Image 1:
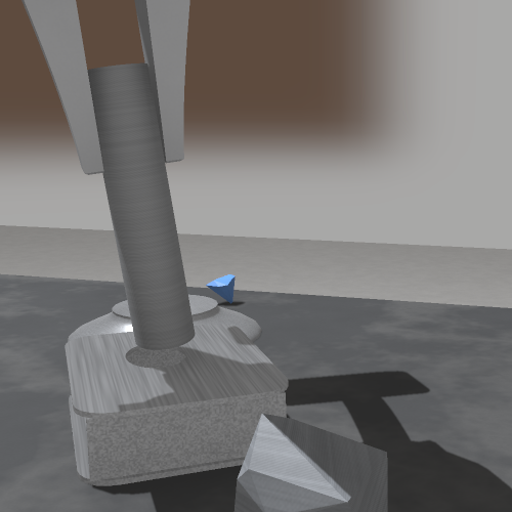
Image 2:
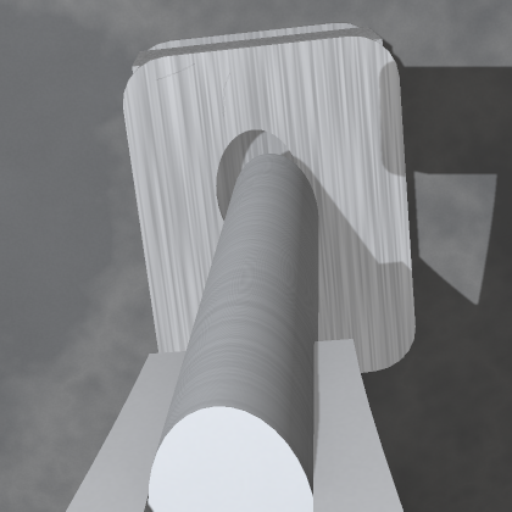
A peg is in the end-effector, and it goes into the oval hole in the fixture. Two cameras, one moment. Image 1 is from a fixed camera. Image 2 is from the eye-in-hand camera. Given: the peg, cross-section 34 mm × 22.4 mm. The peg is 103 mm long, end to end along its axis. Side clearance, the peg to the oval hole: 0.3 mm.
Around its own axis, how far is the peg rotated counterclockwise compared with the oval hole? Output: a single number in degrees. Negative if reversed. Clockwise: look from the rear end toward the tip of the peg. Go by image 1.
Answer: 1.3
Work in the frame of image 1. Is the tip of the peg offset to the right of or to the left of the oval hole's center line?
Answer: right
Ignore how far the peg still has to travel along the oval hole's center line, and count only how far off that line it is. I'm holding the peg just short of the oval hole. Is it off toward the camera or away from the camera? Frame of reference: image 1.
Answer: It's off toward the camera.
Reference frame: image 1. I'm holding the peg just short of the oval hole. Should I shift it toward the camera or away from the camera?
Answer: I should shift it away from the camera.
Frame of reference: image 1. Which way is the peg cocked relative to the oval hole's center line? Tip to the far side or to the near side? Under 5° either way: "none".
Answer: none
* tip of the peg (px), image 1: [165, 337]
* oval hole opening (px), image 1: [155, 354]
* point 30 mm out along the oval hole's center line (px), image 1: [152, 280]
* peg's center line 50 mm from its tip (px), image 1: [141, 210]
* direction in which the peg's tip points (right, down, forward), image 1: [0.12, 0.97, 0.21]
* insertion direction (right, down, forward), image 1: [0.00, 0.98, 0.17]
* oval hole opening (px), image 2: [259, 191]
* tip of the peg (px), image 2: [275, 215]
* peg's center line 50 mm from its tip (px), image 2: [261, 315]
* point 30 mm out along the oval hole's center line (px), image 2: [266, 237]
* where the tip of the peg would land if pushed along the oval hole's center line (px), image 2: [273, 203]
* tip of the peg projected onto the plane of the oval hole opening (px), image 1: [166, 356]
